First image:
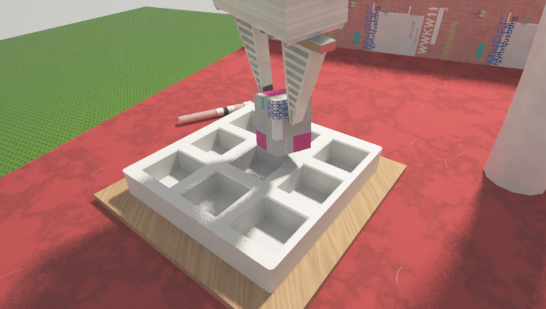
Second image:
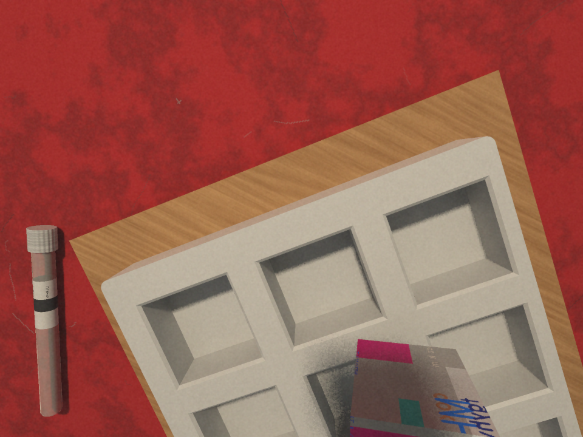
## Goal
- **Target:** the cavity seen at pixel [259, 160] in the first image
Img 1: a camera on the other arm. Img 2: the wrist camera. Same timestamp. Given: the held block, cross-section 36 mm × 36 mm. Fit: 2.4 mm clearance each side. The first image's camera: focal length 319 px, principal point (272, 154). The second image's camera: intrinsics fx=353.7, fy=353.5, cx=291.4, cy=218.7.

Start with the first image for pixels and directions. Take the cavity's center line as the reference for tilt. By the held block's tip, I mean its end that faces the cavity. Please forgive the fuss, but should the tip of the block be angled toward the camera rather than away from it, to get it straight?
No

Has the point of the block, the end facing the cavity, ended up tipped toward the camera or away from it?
Toward the camera

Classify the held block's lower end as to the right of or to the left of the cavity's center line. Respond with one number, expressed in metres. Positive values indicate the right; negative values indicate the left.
0.0219

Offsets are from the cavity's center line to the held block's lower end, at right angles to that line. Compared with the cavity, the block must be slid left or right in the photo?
Left

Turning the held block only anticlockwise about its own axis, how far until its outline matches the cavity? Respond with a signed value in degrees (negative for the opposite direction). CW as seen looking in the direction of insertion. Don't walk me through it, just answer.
21

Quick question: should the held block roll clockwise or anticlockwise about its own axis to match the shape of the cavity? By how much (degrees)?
21° anticlockwise

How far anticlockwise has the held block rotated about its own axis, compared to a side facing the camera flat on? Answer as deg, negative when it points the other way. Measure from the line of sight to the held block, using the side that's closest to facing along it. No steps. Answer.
32

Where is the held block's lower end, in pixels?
(283, 146)

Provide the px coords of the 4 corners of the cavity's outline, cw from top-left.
(228, 162), (257, 143), (289, 158), (262, 179)

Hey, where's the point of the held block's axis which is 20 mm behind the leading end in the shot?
(282, 125)

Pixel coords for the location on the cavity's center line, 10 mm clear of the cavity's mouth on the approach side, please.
(259, 151)

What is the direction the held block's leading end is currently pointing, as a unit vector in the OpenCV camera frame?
[0.03, 0.92, 0.39]

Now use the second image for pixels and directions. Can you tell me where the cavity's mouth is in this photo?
(365, 403)

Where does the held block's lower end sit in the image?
(403, 388)

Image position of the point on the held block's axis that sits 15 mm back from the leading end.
(407, 412)

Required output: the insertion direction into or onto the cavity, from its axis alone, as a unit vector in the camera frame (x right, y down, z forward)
[0.04, -0.17, 0.98]

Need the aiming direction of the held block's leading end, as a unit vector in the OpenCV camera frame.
[0.22, -0.10, 0.97]

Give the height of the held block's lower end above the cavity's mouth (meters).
0.0156

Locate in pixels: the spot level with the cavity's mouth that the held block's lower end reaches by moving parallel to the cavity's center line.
(393, 364)

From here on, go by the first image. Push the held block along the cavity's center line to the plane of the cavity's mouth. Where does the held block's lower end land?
(282, 160)
